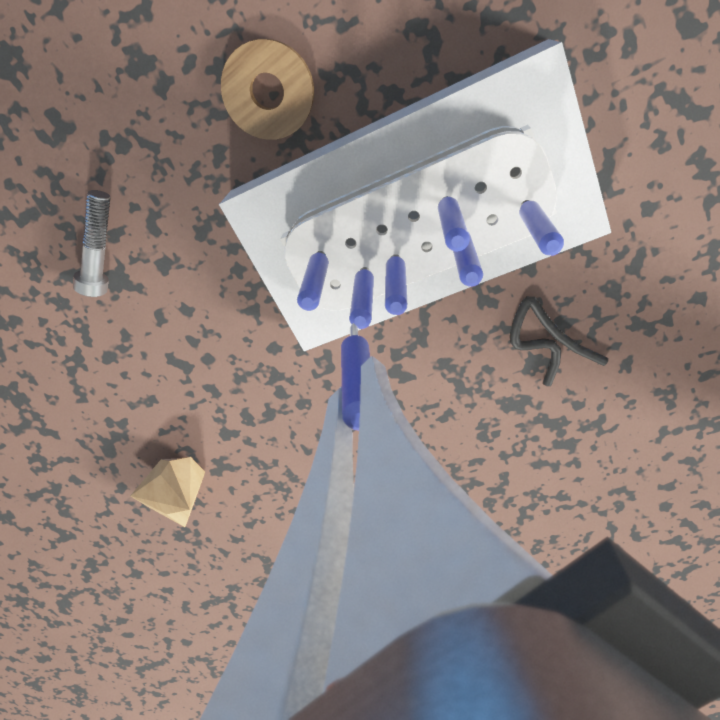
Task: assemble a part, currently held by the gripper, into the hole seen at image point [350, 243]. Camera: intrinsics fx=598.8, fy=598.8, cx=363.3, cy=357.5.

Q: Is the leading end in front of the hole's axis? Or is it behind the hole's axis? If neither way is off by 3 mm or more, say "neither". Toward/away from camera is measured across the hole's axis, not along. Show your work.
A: Leading end at (353, 323), hole at (350, 243)
Gap along the axis ≈ 67.2 mm
Pushed straight in, it lands at (362, 247)
Its miss has a component of 2.8 px away from the viewer
Scale that way ≈ 2.32 px/mm
Offset = 2.8 / 2.32 = 1.2 mm
Answer: neither

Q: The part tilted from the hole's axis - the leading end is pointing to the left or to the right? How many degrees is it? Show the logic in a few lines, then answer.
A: Leading end at (353, 323)
50 mm back along its center line: (359, 407)
If it were straight, that would be at (342, 418)
The difference has a component of 15.2 px to the right
At about 4.12 px/mm, that's 15.2 / 4.12 = 3.7 mm
Its back end leans asin(3.7 / 50) = 4° that way, so its leading end points to the left
Answer: Left, 4°

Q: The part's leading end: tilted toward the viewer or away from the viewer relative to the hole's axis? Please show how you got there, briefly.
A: If it were straight, the part would be seen about 28° from end-on
It's seen about 24° from end-on
Its back end leans 28 - 24 = 4° toward the viewer, so its leading end points away from the viewer
Answer: Away

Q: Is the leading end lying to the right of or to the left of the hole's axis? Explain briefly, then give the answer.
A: Leading end at (353, 323), hole at (350, 243)
Gap along the axis ≈ 67.2 mm
Pushed straight in, it lands at (362, 247)
Its miss has a component of 11.9 px to the right
Scale that way ≈ 2.43 px/mm
Offset = 11.9 / 2.43 = 4.9 mm
Answer: Right
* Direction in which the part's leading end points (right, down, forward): [-0.04, -0.46, 0.89]
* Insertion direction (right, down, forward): [0.04, -0.51, 0.86]
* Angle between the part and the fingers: 2°
